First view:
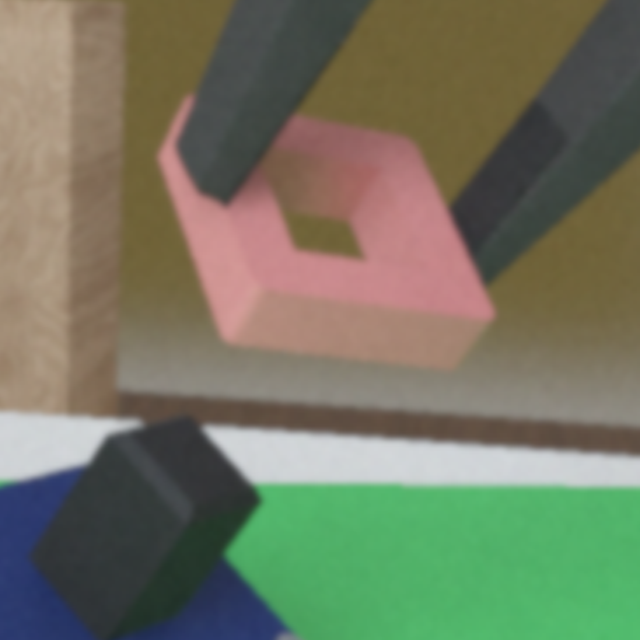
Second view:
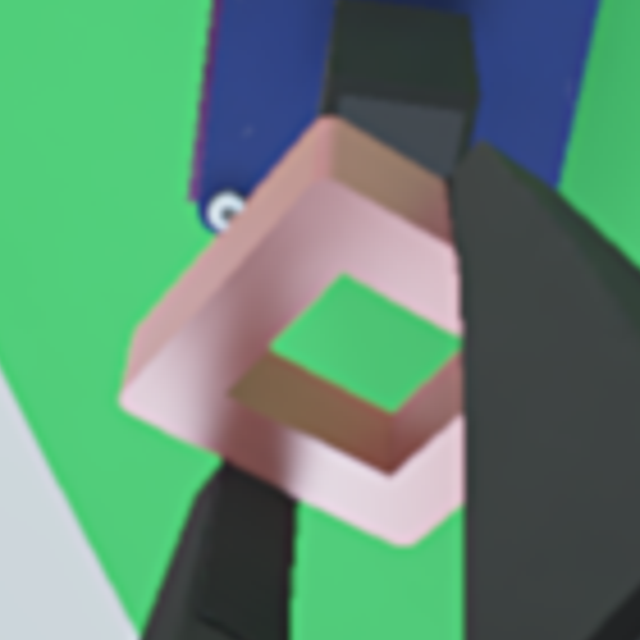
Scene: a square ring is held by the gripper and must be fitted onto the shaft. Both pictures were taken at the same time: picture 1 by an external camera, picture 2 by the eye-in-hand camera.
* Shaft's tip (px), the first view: (192, 459)
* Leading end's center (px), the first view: (308, 261)
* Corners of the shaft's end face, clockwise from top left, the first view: (127, 431), (191, 415), (255, 486), (193, 505)
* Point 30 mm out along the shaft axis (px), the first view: (287, 321)
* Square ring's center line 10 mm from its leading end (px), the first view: (337, 211)
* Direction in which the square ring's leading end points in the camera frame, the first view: [-0.40, 0.59, 0.70]
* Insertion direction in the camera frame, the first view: [-0.50, 0.65, 0.58]
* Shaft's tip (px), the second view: (393, 159)
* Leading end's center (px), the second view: (370, 315)
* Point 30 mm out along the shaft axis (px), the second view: (394, 273)
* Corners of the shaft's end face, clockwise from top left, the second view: (341, 95), (465, 112), (443, 221), (323, 204)
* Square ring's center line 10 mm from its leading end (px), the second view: (368, 376)
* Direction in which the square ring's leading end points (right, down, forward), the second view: [0.03, -0.48, 0.88]
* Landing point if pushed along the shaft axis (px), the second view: (373, 158)
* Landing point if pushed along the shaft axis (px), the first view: (181, 447)
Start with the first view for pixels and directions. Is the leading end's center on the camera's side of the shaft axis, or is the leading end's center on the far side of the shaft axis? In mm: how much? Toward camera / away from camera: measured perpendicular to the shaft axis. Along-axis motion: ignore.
0.9 mm to the far side
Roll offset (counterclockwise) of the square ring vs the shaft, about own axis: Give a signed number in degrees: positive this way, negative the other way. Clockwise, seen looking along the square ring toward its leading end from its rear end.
-27
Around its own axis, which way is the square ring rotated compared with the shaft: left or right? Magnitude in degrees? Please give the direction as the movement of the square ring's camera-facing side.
27° left
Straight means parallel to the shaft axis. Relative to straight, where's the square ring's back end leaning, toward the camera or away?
It's leaning toward the camera.
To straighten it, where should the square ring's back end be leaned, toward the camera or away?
It should be leaned away from the camera.
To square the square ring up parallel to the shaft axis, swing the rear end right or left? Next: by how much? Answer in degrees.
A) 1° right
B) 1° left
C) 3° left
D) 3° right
D
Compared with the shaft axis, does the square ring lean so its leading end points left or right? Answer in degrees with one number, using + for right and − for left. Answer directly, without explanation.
3
